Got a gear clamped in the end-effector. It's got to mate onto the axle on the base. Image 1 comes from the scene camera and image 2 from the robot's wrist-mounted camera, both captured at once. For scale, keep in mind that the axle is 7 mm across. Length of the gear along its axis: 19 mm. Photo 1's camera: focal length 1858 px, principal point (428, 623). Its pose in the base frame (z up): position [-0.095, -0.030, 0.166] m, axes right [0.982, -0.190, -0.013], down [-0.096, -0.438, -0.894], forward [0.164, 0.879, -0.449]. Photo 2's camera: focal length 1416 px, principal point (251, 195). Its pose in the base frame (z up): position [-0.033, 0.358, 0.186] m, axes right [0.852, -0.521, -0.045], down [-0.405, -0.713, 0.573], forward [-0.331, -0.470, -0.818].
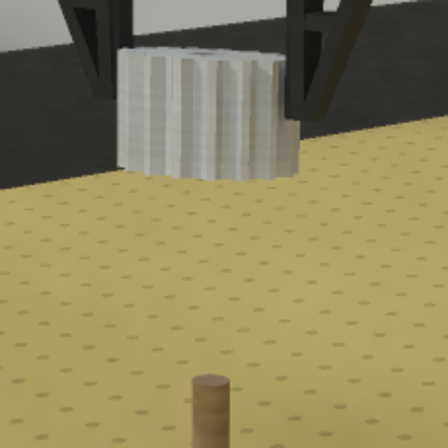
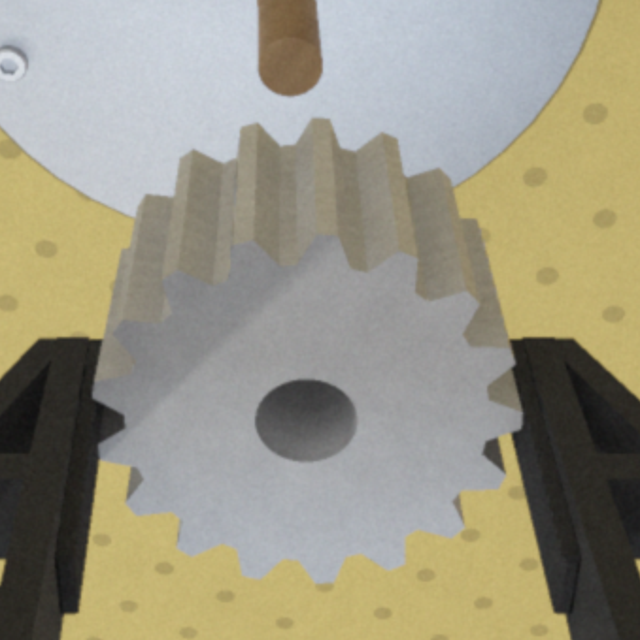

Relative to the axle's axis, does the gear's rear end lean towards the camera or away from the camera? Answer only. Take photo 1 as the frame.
away
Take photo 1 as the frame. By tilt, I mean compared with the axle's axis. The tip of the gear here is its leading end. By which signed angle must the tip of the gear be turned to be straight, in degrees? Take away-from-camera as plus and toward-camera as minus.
+4°
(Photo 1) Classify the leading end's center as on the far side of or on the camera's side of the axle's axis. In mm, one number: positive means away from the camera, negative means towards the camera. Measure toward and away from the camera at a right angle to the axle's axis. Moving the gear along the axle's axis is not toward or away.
-2
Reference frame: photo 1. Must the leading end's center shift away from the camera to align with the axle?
yes
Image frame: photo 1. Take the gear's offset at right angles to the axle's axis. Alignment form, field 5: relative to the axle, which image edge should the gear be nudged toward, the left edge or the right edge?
Right edge
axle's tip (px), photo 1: (211, 379)
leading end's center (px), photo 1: (208, 168)
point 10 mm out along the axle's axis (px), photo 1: (211, 326)
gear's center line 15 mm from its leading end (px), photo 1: (210, 79)
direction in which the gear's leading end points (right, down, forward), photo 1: [-0.06, 0.94, 0.35]
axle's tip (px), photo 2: (290, 67)
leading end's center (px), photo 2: (303, 284)
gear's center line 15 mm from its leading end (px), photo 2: (305, 388)
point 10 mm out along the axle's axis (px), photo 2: (292, 110)
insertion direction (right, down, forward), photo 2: [0.00, -0.52, 0.86]
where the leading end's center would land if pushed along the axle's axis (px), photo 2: (291, 82)
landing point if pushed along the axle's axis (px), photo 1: (207, 382)
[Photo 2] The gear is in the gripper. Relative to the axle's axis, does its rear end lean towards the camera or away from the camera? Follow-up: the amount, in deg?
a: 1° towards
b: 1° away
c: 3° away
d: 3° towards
d
